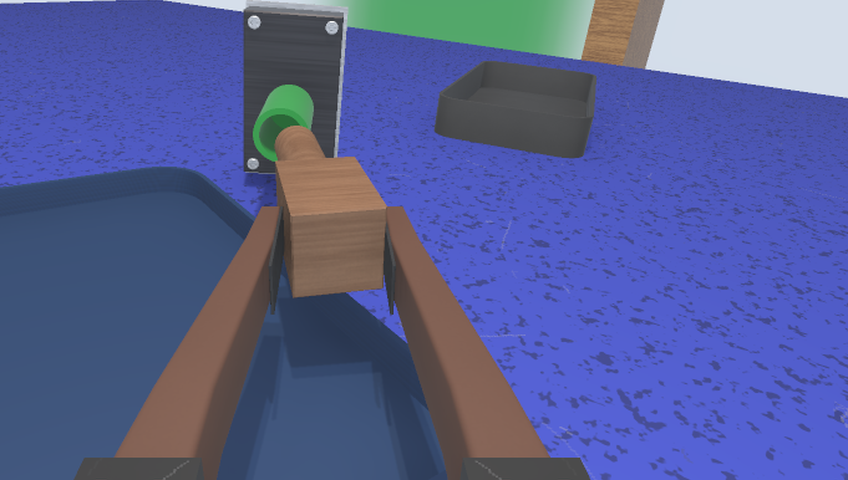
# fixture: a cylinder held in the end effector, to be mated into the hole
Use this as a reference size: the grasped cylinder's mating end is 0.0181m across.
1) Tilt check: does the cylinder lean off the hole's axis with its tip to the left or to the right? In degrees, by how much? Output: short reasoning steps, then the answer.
Tip at [295, 144]
50 mm back along its center line: [313, 189]
If it were straight, that would be at [285, 187]
The difference has a component of 27.4 px to the right
At about 2.85 px/mm, that's 27.4 / 2.85 = 9.6 mm
Its tail end leans asin(9.6 / 50) = 11° that way, so its tip points to the left
So: 11° left
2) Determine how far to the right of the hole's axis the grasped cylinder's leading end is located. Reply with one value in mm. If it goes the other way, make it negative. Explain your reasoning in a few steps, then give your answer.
Tip at [295, 144], hole at [281, 135]
Gap along the axis ≈ 11.9 mm
Pushed straight in, it lands at [297, 136]
Its miss has a component of 15.5 px to the right
Scale that way ≈ 2.25 px/mm
Offset = 15.5 / 2.25 = 6.9 mm
So: 6.9
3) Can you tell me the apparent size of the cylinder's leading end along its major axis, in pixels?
33
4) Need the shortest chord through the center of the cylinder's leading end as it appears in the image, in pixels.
31
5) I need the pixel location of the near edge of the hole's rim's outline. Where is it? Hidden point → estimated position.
[286, 115]
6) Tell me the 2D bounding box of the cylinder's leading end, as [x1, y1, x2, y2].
[278, 128, 311, 160]
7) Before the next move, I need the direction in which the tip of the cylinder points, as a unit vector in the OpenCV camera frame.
[-0.18, -0.43, 0.89]
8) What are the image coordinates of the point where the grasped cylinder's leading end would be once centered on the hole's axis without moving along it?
[278, 143]
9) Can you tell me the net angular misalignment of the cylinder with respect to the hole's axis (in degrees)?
11
